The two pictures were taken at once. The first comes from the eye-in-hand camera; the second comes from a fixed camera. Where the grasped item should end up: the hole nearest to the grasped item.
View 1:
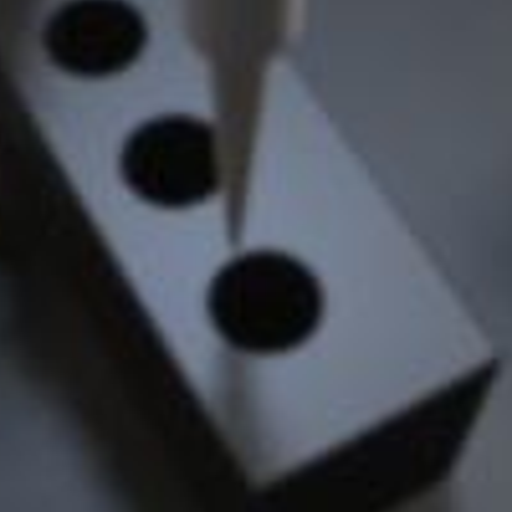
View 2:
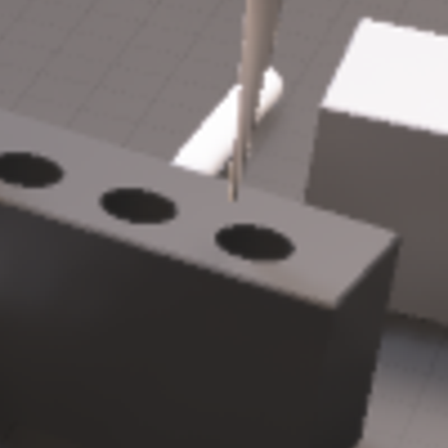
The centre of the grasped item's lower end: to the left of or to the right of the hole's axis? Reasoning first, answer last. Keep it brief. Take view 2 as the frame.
Lower end at (232, 199), hole at (254, 243)
Gap along the axis ≈ 7.4 mm
Pushed straight in, it lands at (225, 238)
Its miss has a component of 29.3 px left
Scale that way ≈ 5.91 px/mm
Offset = 29.3 / 5.91 = 5.0 mm
So: Left
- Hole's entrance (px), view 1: (265, 301)
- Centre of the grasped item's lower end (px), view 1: (234, 244)
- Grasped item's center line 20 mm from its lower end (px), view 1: (236, 147)
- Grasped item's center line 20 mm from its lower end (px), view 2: (250, 92)
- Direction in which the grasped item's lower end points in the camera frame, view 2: [-0.11, 0.87, 0.48]
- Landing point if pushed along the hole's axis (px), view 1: (233, 275)

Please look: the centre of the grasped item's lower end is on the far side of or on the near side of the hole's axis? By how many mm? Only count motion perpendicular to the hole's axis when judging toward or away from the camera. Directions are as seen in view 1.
3.2 mm to the far side

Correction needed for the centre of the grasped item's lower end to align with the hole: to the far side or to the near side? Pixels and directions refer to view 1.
Near side
